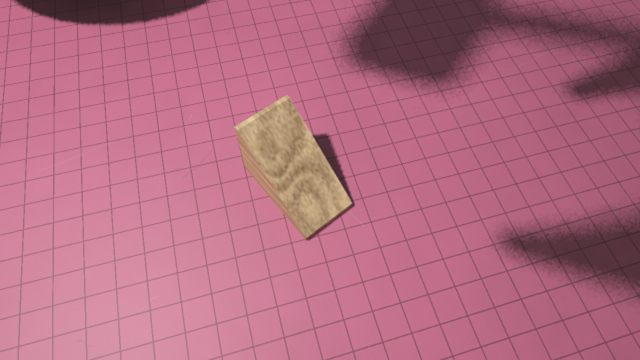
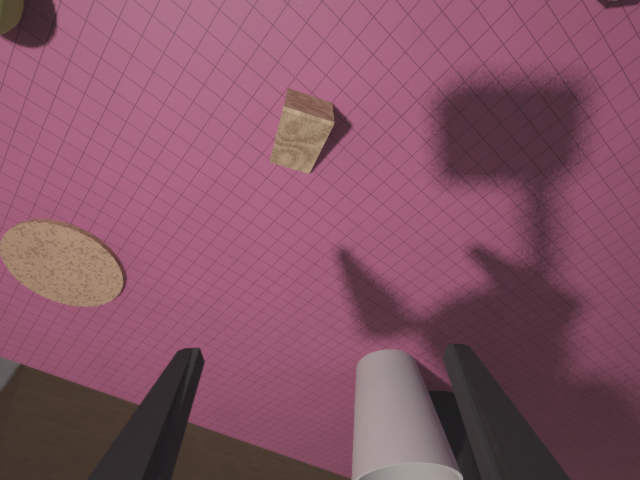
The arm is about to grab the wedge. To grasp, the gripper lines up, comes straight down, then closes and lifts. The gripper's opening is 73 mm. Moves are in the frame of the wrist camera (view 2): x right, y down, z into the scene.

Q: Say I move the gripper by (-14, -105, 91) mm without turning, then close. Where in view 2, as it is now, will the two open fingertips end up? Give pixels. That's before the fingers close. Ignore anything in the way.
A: (231, 112) and (361, 110)

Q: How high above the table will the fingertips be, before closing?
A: 8 mm

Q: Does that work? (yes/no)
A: yes

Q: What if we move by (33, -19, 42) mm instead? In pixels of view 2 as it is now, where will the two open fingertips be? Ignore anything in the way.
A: (313, 277) and (486, 274)

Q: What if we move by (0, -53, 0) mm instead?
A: (202, 179) and (444, 175)
